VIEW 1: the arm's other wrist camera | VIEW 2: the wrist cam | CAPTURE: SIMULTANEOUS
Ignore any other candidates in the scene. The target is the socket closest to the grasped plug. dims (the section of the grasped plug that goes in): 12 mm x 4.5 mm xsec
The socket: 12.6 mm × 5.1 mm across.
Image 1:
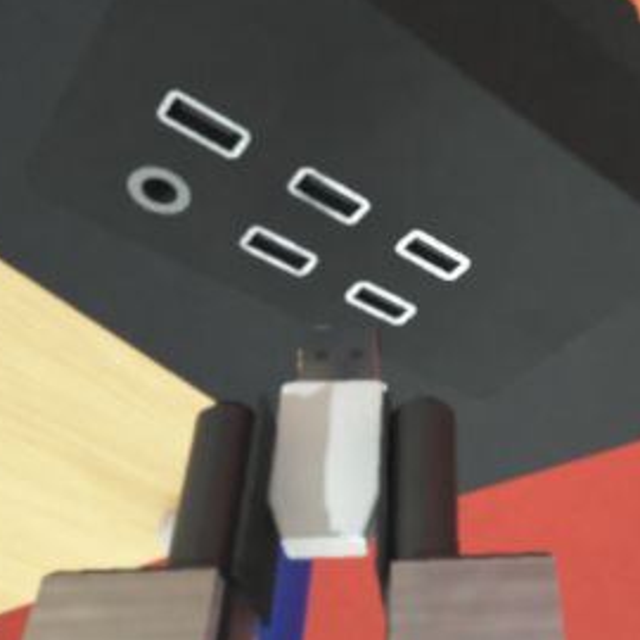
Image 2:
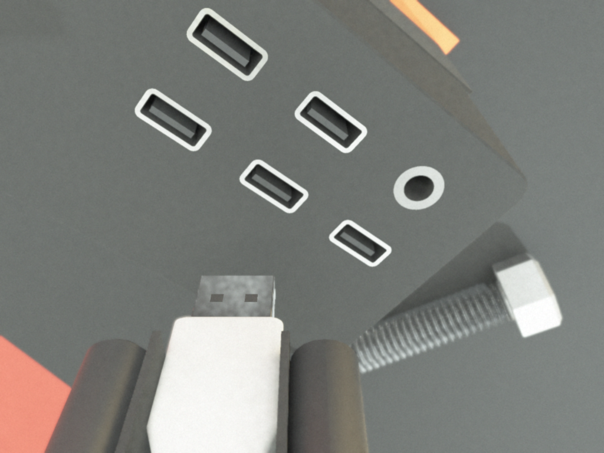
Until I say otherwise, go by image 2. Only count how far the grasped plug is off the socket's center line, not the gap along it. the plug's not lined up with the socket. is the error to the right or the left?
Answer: to the left
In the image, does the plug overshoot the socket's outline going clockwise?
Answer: No.
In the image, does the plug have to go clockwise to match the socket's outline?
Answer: Yes.
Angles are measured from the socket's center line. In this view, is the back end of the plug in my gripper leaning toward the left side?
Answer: Yes
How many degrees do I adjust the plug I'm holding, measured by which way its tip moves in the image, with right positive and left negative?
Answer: -1.7°
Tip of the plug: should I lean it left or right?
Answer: Left.
